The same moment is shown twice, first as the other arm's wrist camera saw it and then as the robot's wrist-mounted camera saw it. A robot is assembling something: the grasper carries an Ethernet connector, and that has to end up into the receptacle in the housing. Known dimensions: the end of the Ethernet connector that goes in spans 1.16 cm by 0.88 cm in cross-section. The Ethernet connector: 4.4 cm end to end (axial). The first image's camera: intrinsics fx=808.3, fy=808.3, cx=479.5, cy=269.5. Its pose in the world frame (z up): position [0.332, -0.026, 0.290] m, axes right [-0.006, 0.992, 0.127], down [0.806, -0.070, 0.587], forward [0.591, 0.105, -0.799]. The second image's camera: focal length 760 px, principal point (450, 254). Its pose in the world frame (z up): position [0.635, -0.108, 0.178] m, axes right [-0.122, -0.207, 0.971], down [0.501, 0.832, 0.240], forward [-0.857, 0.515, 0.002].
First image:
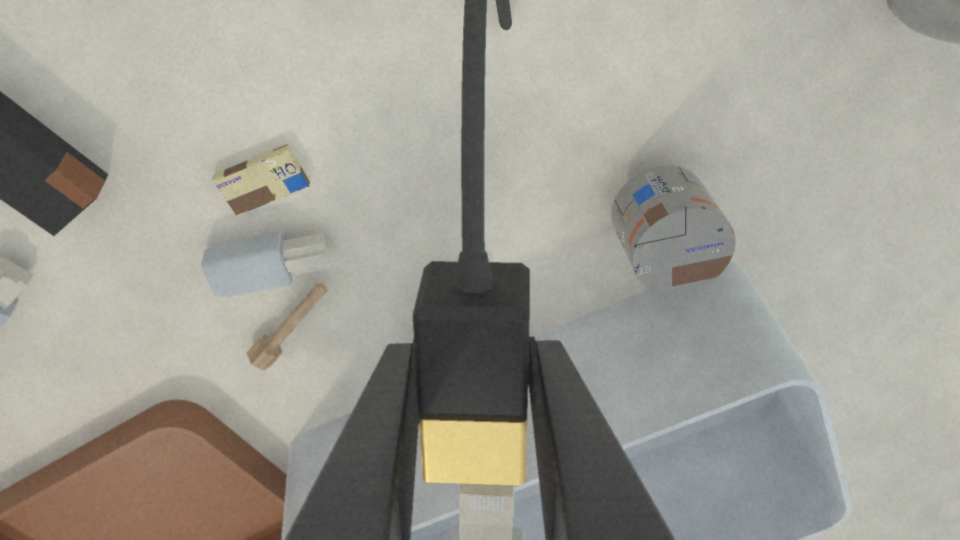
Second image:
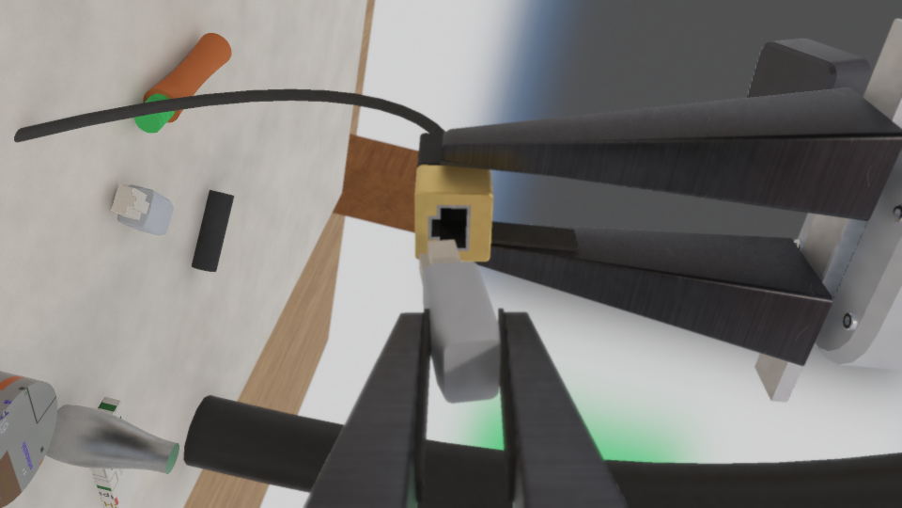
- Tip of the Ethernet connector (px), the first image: (487, 485)
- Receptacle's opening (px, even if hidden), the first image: (476, 450)
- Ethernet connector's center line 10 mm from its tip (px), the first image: (486, 523)
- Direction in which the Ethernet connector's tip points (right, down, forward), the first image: [0.02, -0.94, -0.35]
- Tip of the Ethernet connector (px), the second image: (441, 260)
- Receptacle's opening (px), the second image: (453, 228)
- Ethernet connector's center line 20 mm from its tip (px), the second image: (453, 305)
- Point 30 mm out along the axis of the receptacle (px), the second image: (453, 294)
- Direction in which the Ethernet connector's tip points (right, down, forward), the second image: [-0.15, -0.50, 0.85]
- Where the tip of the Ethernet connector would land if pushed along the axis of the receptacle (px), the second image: (441, 235)
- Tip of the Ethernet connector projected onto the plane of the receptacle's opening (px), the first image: (487, 441)

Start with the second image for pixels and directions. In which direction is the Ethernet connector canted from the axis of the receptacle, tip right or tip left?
Left

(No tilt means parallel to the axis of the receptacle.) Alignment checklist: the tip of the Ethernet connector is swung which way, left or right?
left

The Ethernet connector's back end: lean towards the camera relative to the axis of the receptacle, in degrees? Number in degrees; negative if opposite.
1

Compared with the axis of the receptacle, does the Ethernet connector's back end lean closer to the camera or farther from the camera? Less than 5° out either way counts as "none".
none

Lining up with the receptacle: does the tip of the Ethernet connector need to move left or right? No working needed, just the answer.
Right

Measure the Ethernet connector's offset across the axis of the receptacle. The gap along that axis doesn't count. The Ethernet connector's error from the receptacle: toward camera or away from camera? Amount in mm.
Away from camera, 2.0 mm.

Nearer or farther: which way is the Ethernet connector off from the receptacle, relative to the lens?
Farther
